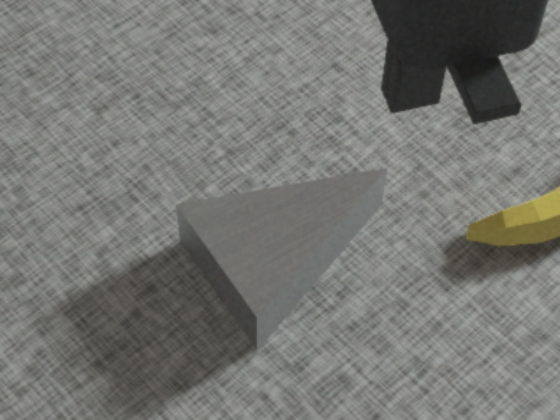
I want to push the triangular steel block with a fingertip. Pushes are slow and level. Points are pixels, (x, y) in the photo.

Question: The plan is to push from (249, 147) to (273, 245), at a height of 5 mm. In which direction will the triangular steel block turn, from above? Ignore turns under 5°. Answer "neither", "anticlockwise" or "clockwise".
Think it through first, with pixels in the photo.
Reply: In the photo, it goes mostly down.
The center of mass is at (274, 246). Projected to the push's height, it's at (273, 259).
The push's line passes through the center of mass.
Pushing down, through the center of mass, slides it with almost no turn.
Answer: neither
